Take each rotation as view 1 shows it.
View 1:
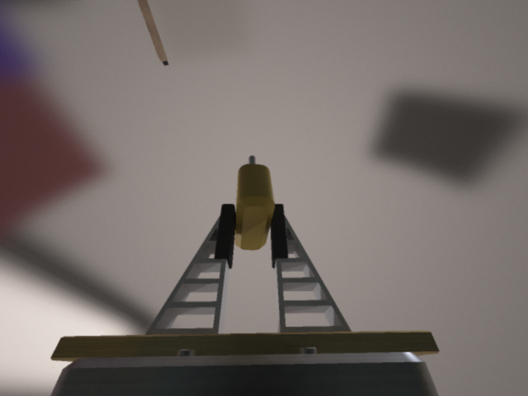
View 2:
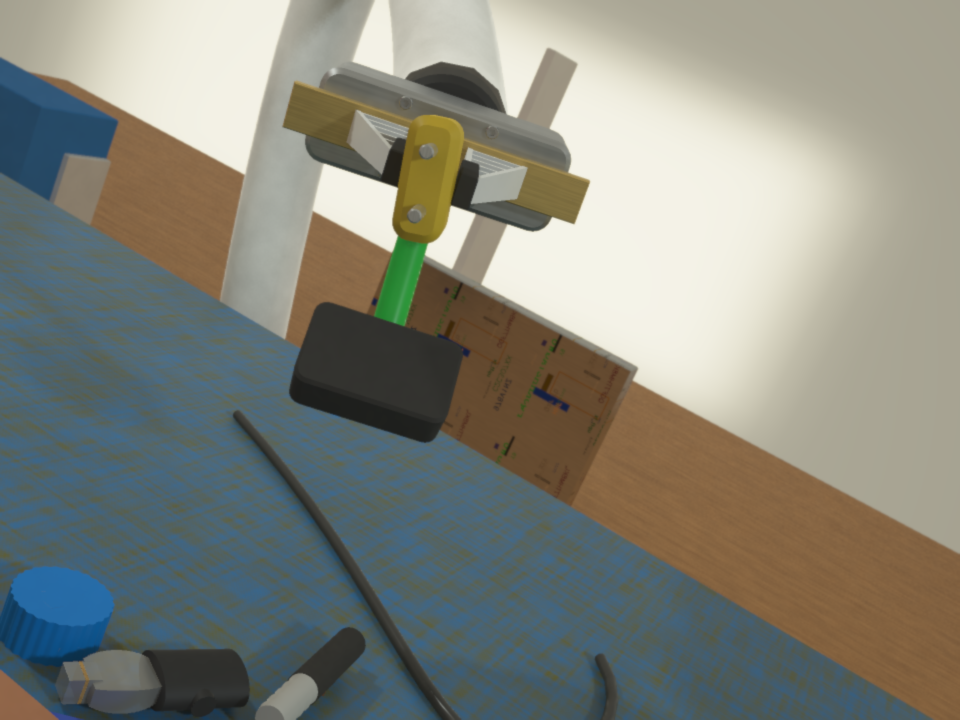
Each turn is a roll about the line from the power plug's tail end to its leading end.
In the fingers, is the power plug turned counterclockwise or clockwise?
clockwise
